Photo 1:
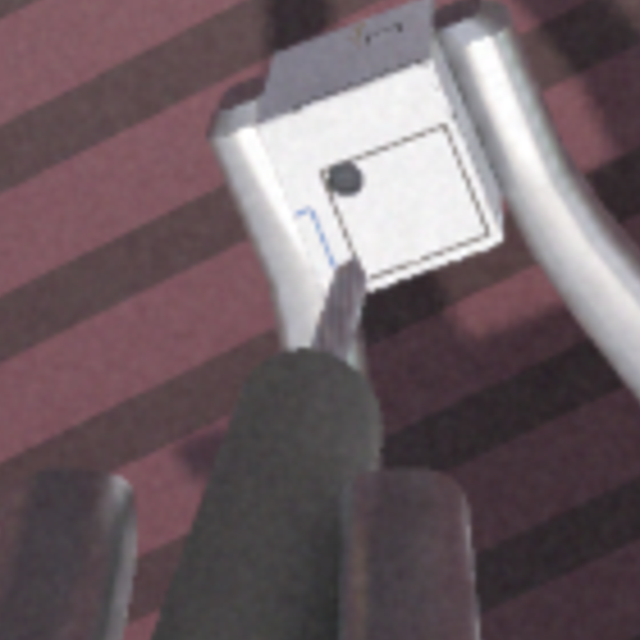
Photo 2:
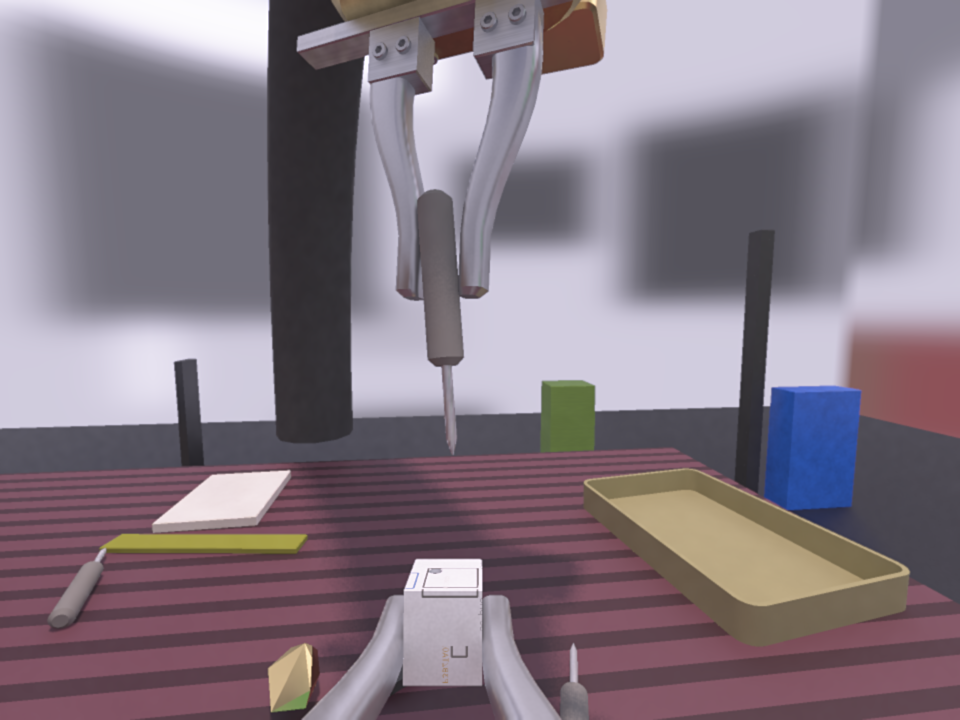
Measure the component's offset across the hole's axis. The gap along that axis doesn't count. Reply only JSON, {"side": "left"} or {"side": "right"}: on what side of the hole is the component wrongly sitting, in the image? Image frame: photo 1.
{"side": "right"}
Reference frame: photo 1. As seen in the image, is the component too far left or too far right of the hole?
Too far right
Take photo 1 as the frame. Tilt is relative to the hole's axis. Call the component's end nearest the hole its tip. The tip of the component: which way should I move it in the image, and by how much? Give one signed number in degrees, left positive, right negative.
5°
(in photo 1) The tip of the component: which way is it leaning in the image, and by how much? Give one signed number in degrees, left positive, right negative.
-5°
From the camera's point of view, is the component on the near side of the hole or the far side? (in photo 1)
The near side.
